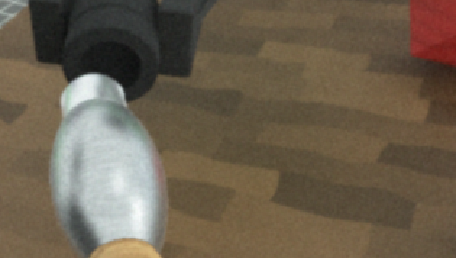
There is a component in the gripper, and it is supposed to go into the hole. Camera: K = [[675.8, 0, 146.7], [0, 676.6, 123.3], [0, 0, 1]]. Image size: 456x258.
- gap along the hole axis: 13.1 mm
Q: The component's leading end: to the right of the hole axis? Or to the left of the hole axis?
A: left
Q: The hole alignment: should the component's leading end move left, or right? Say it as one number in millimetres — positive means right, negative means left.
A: +2.8
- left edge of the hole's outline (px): (79,64)
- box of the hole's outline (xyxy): [79, 42, 140, 92]
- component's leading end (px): (92,98)
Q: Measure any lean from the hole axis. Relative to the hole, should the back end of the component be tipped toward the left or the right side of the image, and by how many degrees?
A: Toward the left side, 11 degrees
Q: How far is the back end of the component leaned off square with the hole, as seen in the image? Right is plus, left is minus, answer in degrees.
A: 11°
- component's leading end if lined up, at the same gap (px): (106,107)
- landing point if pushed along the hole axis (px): (97,59)
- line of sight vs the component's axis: 39°
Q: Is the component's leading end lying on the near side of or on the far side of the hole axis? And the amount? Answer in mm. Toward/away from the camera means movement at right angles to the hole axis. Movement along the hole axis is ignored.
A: near side, 1.8 mm
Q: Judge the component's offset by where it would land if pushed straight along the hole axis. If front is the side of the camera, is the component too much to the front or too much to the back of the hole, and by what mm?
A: Too much to the front, 1.8 mm.
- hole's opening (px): (110,67)
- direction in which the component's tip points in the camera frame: [-0.17, -0.64, 0.75]
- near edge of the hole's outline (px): (113,42)
